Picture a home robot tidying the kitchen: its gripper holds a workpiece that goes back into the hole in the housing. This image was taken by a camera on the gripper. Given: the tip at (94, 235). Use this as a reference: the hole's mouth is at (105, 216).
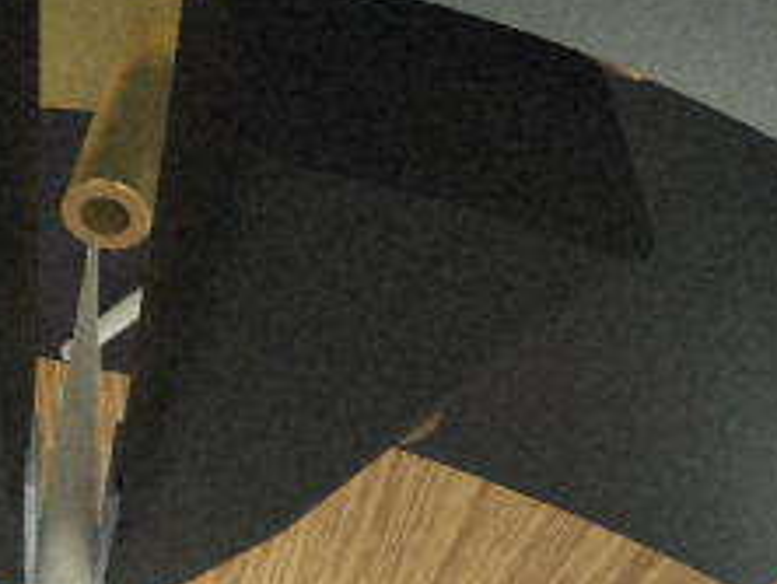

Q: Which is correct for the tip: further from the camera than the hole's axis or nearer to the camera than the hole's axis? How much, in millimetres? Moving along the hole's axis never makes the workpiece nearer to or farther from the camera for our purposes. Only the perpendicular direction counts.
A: 4 mm nearer

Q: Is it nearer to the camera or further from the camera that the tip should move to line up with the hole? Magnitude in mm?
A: 4 mm further

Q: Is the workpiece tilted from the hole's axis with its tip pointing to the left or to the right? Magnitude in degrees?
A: 6 degrees left

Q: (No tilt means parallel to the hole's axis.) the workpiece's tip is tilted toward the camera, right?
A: no

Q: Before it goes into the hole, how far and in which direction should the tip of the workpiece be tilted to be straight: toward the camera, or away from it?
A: 5° toward the camera

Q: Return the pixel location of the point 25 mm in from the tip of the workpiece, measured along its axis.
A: (87, 323)

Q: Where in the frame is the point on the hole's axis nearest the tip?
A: (93, 253)

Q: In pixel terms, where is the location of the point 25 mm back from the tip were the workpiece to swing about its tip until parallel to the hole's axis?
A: (65, 329)

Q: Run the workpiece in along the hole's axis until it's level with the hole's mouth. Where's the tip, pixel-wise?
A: (105, 199)
